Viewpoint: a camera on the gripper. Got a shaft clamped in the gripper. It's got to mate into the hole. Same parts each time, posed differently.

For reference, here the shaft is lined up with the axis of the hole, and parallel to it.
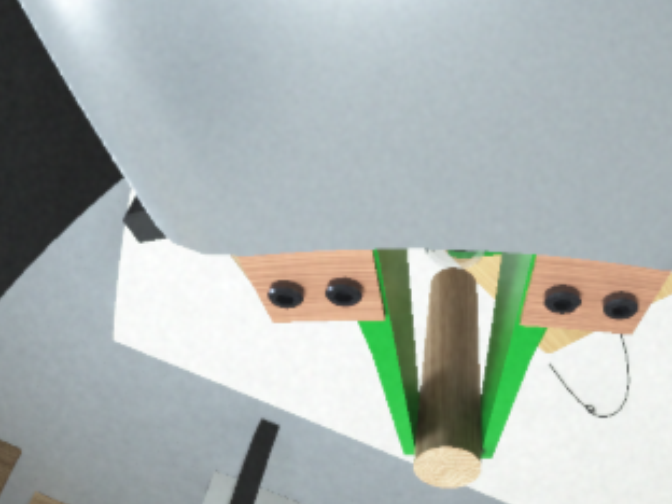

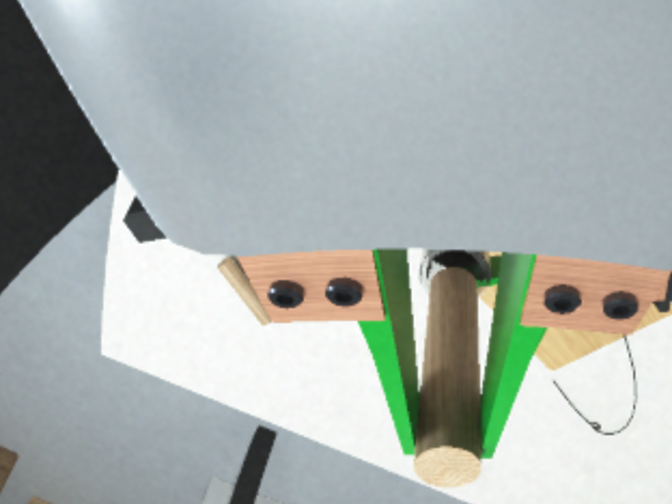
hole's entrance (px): (454, 276)
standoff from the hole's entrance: 0 mm

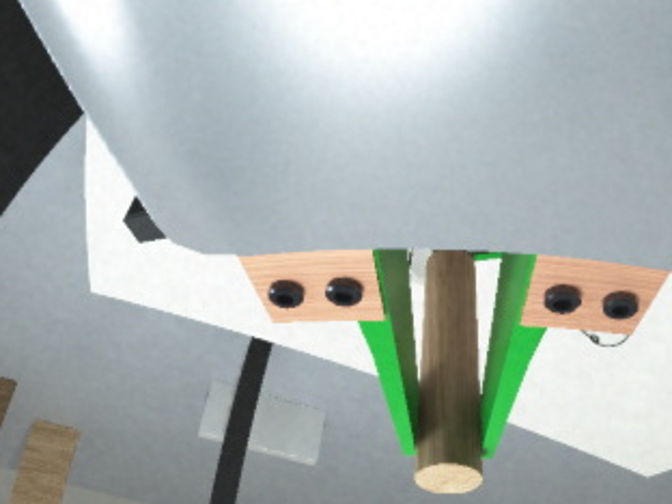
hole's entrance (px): (437, 265)
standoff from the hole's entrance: 1 mm

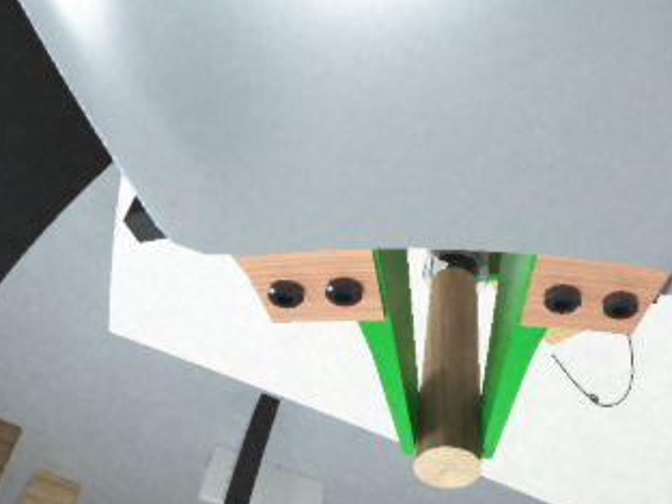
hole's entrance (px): (455, 276)
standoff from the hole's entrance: 15 mm

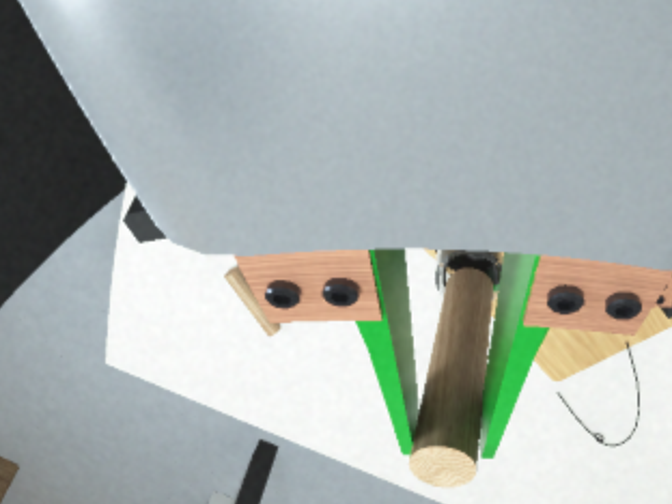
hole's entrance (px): (470, 280)
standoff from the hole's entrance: 3 mm

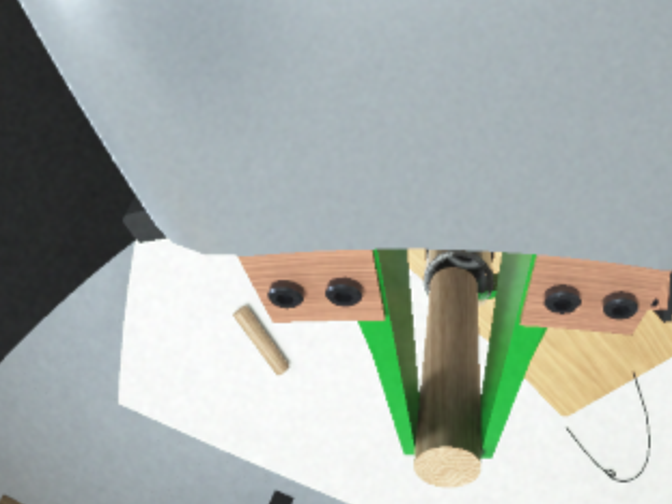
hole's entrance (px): (458, 282)
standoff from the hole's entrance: 3 mm

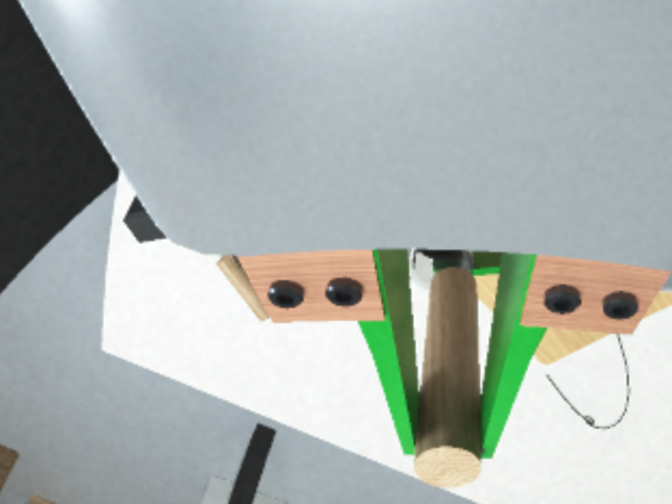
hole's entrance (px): (439, 266)
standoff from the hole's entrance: 12 mm

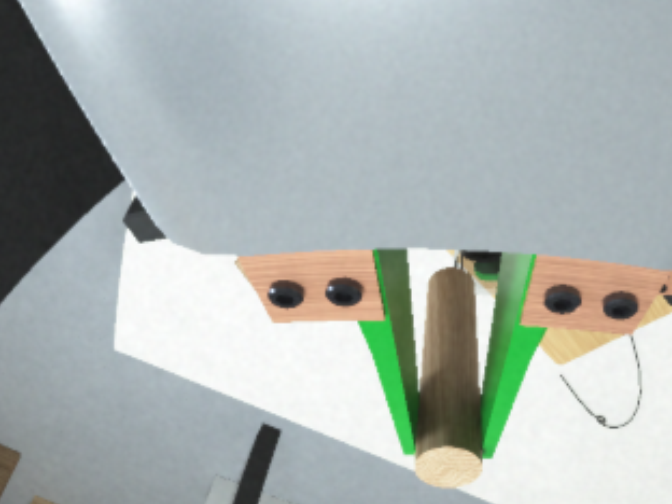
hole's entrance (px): (486, 269)
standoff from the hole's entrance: 18 mm
